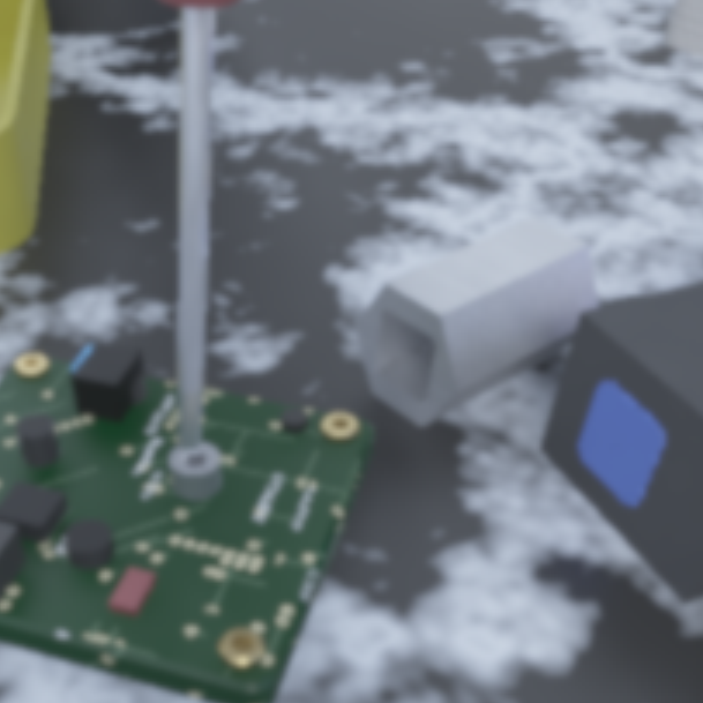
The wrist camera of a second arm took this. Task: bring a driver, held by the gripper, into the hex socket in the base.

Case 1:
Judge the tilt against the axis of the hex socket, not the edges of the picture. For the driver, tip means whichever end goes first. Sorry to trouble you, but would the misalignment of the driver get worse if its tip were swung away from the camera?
No

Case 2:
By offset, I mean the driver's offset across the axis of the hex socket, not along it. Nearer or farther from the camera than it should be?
nearer

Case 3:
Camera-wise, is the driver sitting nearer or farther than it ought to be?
nearer

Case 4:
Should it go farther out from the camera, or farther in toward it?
Farther out from the camera, 4 mm.

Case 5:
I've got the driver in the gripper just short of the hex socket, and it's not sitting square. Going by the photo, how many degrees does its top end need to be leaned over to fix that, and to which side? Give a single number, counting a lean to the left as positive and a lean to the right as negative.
3.9°

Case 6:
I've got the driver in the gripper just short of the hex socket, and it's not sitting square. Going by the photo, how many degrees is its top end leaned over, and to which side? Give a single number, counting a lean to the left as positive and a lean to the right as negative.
-3.9°

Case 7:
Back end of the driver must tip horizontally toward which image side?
Left
